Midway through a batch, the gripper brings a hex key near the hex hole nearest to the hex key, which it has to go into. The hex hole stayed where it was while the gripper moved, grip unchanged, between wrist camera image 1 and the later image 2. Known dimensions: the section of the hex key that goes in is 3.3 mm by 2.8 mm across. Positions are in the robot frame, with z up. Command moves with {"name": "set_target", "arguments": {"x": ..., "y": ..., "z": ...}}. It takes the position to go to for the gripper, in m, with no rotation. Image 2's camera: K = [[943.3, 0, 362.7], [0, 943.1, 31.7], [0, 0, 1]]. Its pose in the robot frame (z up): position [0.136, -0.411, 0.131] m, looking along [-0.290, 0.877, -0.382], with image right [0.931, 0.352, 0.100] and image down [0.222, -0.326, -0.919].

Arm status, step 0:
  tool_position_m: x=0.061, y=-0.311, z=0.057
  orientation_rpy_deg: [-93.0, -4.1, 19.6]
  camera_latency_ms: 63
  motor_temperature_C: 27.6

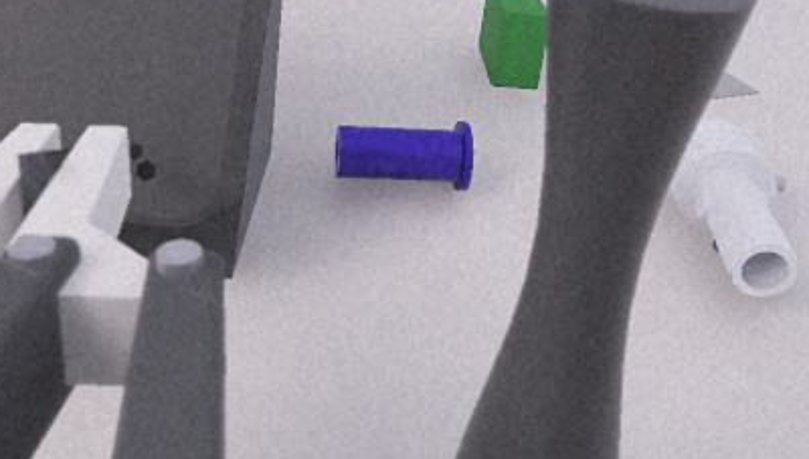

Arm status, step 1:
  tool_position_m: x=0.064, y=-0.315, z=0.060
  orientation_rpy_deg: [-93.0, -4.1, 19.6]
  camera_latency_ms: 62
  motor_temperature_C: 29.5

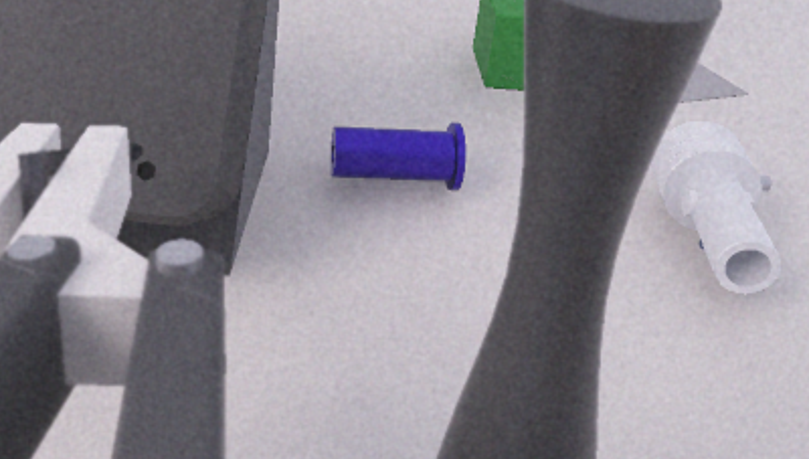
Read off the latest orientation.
[-93.0, -4.1, 19.6]

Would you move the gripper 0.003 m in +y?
{"name": "set_target", "arguments": {"x": 0.064, "y": -0.312, "z": 0.060}}

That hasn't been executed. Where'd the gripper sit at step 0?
x=0.061, y=-0.311, z=0.057

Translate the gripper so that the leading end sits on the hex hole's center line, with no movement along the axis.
{"name": "set_target", "arguments": {"x": 0.064, "y": -0.317, "z": 0.057}}
